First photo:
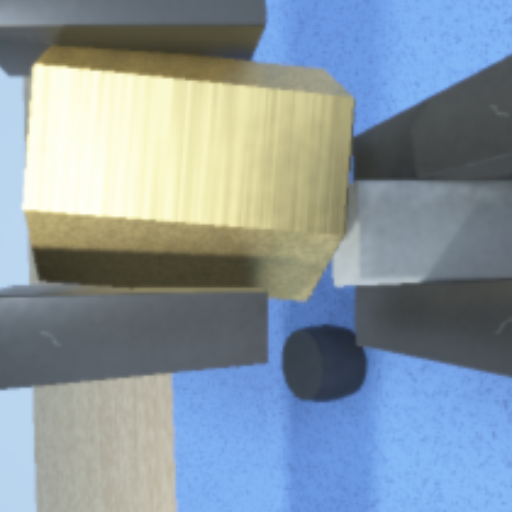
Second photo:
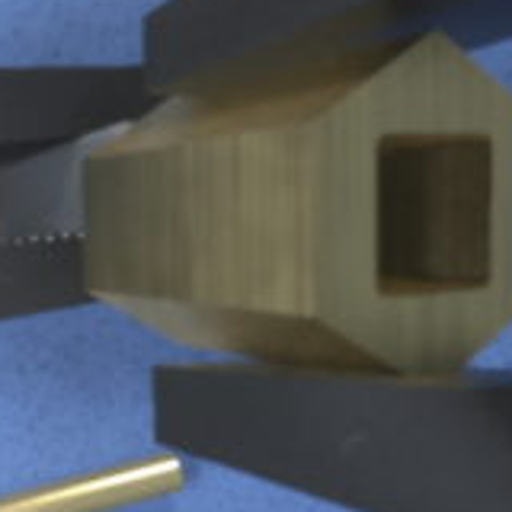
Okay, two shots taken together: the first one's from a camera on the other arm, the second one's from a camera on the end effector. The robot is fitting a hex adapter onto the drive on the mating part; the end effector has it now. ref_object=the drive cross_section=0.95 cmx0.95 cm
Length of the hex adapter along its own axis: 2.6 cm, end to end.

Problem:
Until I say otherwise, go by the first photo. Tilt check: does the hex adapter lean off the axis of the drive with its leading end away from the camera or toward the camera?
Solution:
away
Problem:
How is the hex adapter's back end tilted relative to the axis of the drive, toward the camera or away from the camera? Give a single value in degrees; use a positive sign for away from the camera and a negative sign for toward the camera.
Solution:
-2
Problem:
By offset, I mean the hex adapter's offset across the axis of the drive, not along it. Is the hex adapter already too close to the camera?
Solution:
Yes
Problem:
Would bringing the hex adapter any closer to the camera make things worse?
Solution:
Yes
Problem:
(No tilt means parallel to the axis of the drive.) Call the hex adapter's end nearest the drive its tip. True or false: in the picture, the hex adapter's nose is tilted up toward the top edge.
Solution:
False
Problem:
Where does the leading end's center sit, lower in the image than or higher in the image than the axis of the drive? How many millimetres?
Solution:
5.0 mm higher
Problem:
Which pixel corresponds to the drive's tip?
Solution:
(344, 236)
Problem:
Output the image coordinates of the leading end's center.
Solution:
(318, 185)
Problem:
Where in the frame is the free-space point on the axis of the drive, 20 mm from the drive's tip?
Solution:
(142, 239)
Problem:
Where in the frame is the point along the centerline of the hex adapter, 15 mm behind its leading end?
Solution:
(163, 171)
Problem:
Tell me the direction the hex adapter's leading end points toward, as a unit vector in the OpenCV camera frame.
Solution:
[0.99, 0.07, 0.09]
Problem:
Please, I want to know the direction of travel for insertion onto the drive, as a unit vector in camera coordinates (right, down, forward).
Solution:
[1.00, -0.02, 0.04]
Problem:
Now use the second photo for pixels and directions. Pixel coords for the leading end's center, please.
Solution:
(174, 221)
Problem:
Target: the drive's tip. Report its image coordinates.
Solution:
(160, 172)
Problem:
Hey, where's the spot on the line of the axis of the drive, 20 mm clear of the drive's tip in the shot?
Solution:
(338, 127)
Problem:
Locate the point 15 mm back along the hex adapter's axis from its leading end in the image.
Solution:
(300, 218)
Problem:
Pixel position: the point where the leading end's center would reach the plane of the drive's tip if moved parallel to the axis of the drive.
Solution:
(154, 224)
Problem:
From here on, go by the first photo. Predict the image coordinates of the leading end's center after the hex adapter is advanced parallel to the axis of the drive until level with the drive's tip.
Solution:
(347, 185)
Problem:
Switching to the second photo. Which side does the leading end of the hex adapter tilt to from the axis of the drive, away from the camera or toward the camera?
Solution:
away
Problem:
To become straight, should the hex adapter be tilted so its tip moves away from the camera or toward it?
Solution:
It should be tilted so its tip moves toward the camera.
